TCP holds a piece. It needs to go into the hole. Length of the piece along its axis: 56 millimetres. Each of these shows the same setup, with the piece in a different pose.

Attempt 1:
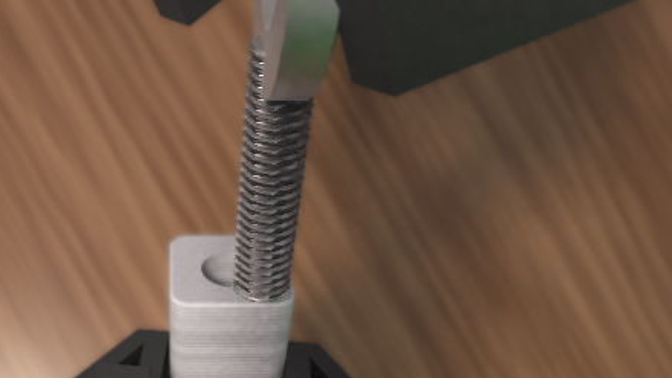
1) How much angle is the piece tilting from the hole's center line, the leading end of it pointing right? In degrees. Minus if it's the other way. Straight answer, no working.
0
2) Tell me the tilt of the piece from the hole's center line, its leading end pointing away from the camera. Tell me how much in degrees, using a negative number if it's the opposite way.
0
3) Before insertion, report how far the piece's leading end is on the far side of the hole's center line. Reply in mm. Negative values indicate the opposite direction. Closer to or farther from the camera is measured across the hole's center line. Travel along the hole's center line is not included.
-4.1
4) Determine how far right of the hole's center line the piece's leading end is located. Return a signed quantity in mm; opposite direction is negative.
4.1
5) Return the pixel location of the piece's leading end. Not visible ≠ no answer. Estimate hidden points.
(260, 286)
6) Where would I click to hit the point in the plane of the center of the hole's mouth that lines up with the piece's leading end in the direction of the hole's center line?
(260, 287)

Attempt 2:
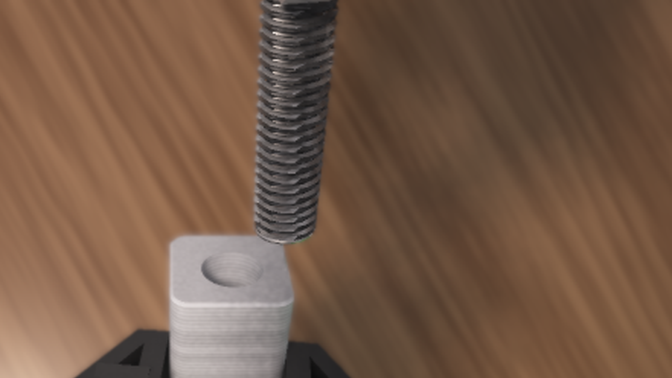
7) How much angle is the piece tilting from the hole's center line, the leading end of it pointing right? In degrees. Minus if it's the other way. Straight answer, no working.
3
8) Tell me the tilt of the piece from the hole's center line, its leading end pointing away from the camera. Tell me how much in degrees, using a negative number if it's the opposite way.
3
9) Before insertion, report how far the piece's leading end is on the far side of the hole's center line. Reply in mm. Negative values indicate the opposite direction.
-6.4
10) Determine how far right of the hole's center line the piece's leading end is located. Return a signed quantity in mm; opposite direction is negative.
6.3
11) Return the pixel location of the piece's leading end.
(284, 228)
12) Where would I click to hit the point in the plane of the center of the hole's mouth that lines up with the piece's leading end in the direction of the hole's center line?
(275, 299)

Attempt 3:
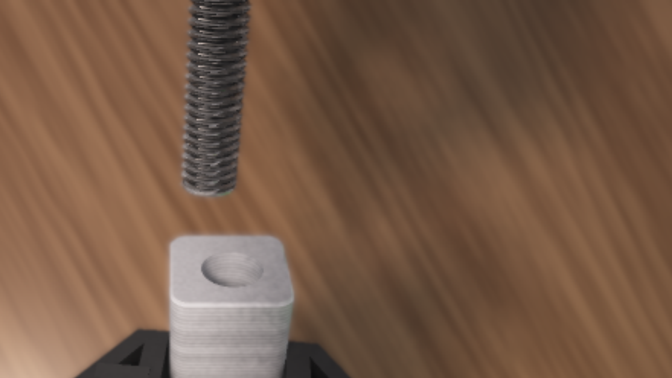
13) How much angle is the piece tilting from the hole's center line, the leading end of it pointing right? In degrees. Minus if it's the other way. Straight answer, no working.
-1
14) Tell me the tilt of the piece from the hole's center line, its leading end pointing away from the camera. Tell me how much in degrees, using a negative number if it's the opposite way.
-5
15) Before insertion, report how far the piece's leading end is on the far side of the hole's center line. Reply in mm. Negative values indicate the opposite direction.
5.8
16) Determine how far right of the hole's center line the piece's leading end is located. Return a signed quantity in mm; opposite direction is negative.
-4.0
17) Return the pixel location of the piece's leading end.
(208, 186)
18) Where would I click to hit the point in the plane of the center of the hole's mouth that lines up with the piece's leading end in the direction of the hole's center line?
(206, 245)
